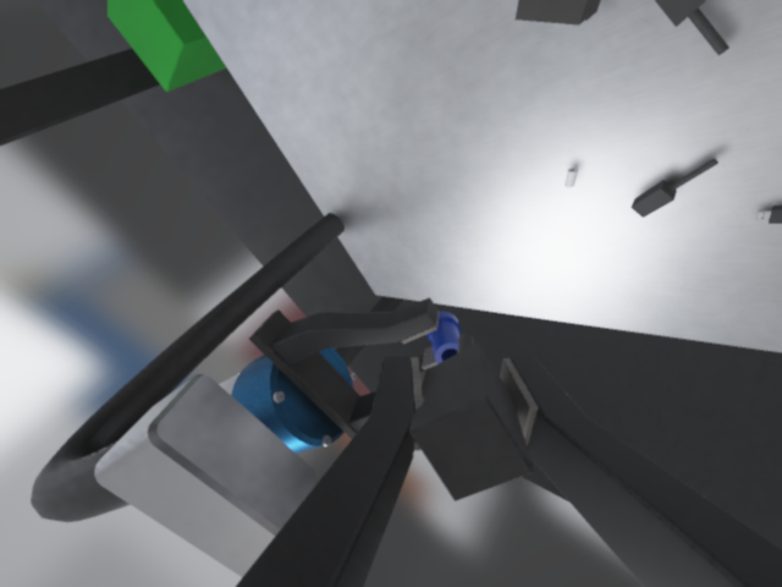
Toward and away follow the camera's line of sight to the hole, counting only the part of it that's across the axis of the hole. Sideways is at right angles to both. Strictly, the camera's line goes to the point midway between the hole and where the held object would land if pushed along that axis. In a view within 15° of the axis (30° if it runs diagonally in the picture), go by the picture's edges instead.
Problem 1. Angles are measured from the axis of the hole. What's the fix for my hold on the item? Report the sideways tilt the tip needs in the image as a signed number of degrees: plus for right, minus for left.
-7°

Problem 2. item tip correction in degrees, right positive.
-7

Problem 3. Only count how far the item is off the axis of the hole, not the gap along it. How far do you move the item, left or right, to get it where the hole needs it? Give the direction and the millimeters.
7.3 mm left

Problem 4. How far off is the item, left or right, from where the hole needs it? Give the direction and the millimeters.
7.3 mm right

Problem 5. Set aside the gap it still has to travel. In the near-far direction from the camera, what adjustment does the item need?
Move it farther from the camera.

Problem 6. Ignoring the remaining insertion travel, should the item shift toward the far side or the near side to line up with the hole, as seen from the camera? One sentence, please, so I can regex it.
It should shift toward the far side.

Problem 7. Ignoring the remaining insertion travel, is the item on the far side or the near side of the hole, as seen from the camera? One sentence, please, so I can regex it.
It is on the near side.

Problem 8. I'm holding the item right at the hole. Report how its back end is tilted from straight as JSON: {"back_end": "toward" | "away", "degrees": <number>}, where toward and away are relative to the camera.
{"back_end": "toward", "degrees": 16}

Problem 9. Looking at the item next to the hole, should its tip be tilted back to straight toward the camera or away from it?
Its tip should be tilted back toward the camera.
